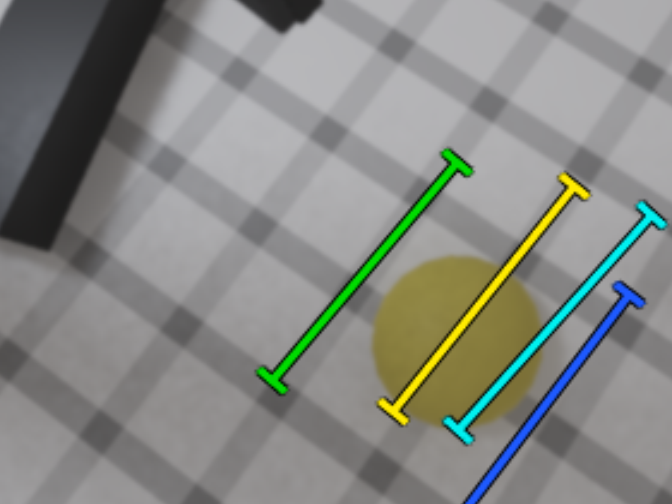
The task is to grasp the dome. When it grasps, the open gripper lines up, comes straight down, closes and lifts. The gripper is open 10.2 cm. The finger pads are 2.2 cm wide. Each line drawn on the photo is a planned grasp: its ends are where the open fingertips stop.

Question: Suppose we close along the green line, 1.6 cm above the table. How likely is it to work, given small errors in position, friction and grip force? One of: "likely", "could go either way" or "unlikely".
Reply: unlikely
